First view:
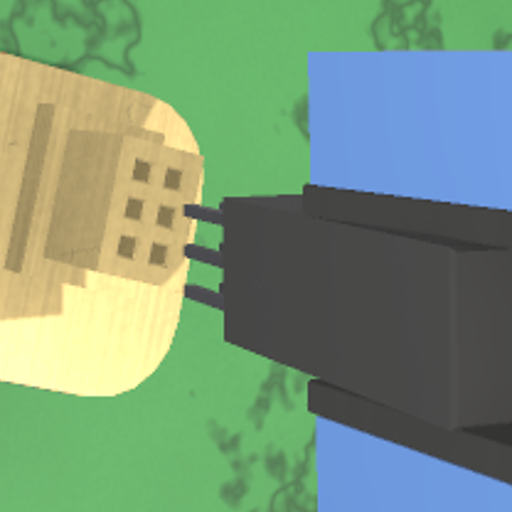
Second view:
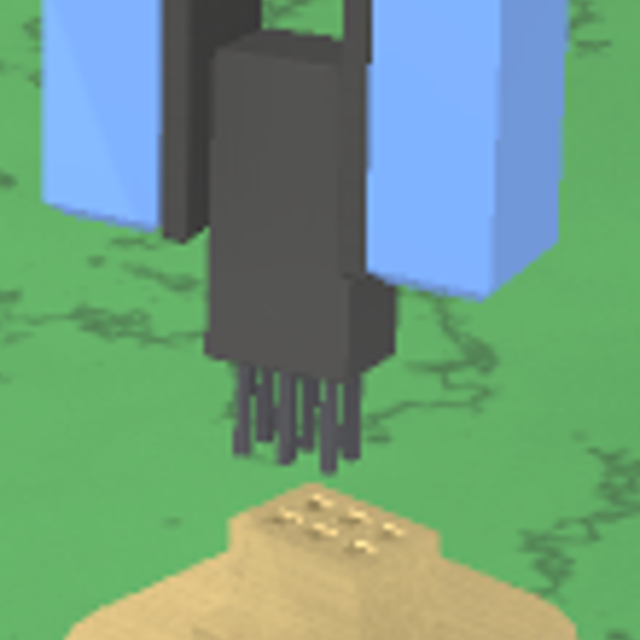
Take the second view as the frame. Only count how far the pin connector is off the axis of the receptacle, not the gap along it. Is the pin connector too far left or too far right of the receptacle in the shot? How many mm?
Left, 2.9 mm
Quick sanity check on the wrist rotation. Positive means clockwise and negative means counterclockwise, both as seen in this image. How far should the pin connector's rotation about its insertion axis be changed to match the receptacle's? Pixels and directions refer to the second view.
15°
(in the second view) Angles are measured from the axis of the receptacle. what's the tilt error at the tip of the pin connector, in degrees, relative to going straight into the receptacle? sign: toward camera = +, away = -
+5°
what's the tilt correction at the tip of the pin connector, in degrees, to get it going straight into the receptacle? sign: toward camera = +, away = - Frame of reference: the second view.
-5°
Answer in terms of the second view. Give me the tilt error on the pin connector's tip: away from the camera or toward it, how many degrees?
Toward the camera, 5°
